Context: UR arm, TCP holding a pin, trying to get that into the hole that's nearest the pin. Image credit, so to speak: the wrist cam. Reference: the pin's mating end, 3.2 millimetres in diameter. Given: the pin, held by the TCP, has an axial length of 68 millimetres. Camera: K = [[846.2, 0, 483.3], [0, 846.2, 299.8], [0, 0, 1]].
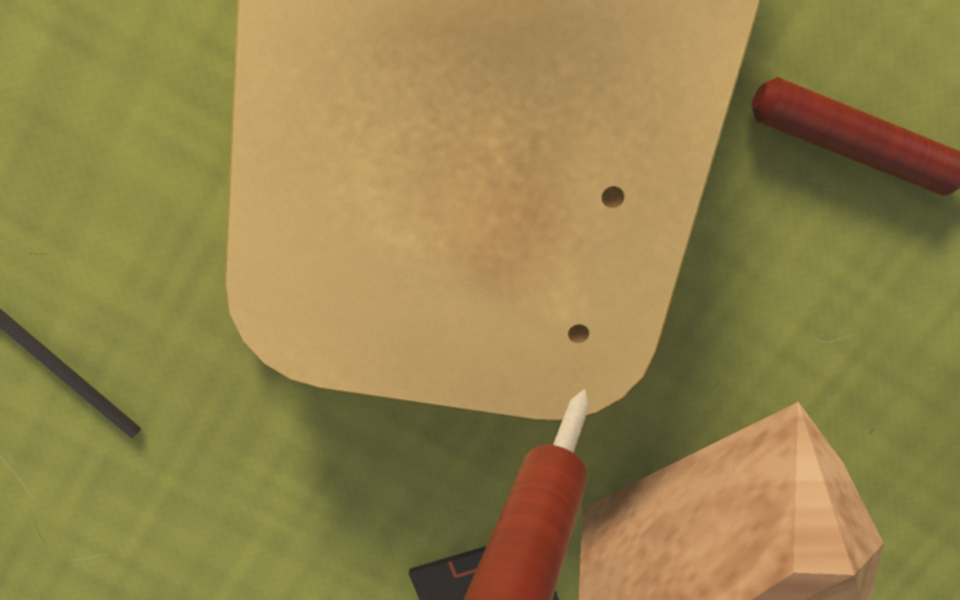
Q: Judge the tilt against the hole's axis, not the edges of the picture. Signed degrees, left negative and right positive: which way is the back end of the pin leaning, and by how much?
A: -15.8°

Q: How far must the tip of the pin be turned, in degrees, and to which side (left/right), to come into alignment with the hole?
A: 15.8 degrees, left

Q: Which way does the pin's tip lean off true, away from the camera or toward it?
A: Away

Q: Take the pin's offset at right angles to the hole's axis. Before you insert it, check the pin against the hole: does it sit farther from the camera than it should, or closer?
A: Farther

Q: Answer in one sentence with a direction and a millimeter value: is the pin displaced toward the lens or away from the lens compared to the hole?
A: It is displaced 3 mm away from the lens.

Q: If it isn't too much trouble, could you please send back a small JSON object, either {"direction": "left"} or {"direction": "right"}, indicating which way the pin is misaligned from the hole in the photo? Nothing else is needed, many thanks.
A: {"direction": "left"}
